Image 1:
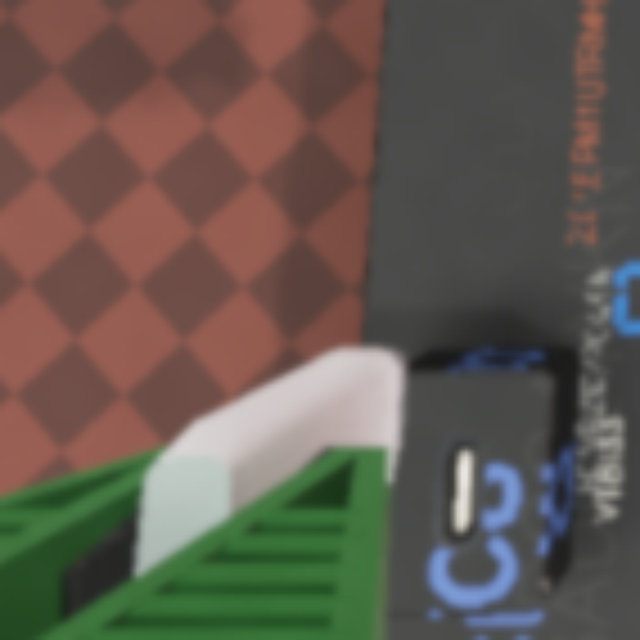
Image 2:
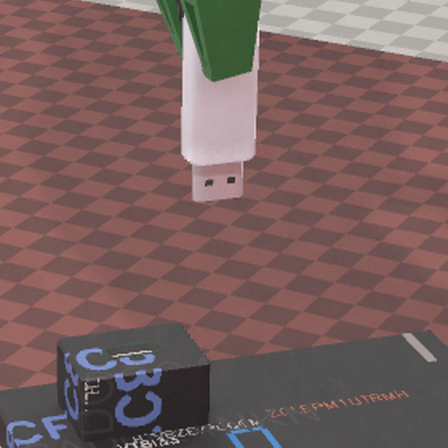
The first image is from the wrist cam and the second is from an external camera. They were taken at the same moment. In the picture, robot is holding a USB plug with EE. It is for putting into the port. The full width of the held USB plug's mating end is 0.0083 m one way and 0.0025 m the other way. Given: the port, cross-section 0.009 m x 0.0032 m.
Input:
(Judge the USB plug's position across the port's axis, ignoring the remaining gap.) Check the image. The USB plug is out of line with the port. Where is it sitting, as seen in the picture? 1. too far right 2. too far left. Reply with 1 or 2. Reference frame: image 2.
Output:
1
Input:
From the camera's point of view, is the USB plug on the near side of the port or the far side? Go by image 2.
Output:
The far side.
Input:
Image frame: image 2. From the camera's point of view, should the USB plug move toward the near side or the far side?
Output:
Toward the near side.
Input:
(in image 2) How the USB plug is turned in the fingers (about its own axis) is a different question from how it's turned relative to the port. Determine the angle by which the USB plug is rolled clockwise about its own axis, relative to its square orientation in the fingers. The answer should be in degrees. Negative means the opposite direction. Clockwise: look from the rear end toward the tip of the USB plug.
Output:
0.0
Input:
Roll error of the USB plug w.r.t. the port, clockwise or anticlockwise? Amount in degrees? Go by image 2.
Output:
0.0°
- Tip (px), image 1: (388, 403)
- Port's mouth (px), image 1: (460, 493)
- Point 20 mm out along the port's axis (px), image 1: (385, 561)
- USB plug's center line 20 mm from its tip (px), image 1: (287, 468)
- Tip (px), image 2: (216, 198)
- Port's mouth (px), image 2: (132, 349)
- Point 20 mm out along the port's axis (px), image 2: (133, 236)
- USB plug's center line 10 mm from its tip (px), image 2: (218, 138)
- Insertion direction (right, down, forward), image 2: [0.00, 0.89, 0.46]
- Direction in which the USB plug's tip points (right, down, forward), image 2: [0.00, 0.89, 0.46]
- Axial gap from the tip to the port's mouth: 25.3 mm
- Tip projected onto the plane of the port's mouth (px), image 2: (213, 341)
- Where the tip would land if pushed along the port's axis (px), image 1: (482, 342)
